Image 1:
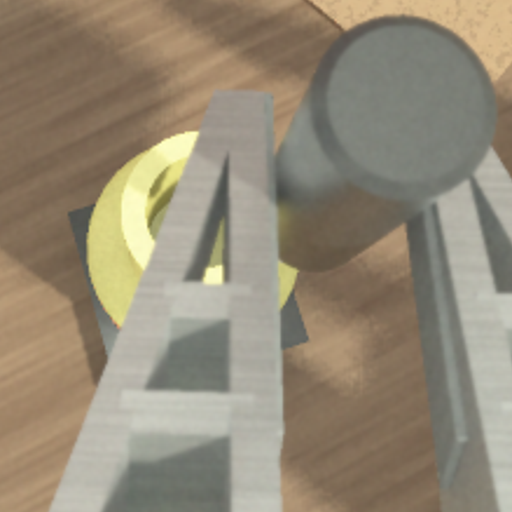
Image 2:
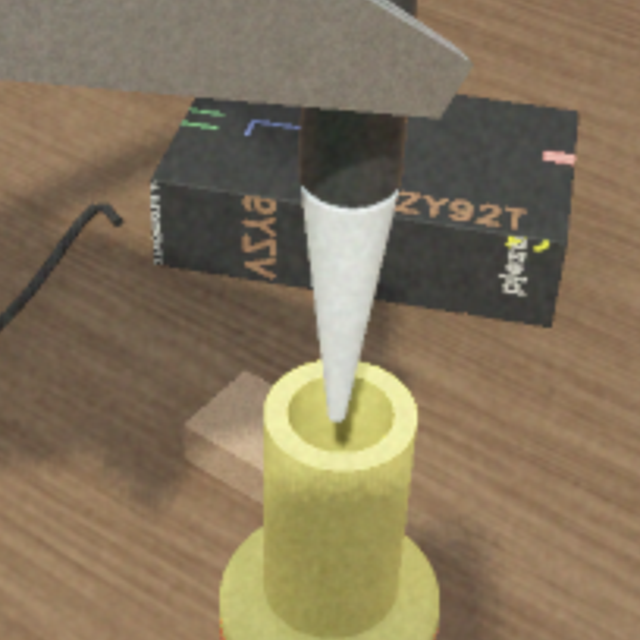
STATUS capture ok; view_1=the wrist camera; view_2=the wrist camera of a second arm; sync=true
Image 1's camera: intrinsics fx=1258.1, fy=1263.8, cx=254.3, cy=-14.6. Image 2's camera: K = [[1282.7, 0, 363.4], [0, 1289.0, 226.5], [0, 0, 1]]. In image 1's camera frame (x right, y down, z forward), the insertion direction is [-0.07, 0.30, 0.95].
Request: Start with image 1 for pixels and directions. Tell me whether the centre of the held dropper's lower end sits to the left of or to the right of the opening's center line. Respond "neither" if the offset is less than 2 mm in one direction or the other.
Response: Right

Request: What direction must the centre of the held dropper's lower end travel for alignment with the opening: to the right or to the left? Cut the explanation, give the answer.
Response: Left

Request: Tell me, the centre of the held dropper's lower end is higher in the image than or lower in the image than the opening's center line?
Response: Lower

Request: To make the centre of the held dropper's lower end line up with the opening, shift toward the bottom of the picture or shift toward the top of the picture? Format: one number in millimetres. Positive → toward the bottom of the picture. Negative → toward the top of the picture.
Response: -7
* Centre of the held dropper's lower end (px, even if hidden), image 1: (279, 252)
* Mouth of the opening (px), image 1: (201, 211)
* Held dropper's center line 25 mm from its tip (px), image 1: (298, 229)
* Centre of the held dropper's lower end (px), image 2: (336, 415)
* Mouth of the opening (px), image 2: (341, 412)
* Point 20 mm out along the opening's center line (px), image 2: (347, 311)
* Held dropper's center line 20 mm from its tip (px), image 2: (343, 303)
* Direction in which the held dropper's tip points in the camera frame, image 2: [-0.05, 0.79, 0.61]
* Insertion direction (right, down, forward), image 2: [-0.05, 0.79, 0.61]
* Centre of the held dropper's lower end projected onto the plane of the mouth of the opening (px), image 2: (333, 474)
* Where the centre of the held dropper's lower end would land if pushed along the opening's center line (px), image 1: (271, 261)

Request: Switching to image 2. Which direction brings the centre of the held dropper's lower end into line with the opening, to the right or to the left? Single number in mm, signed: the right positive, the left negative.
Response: +1

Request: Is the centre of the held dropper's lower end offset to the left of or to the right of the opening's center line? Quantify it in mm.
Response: 1 mm left
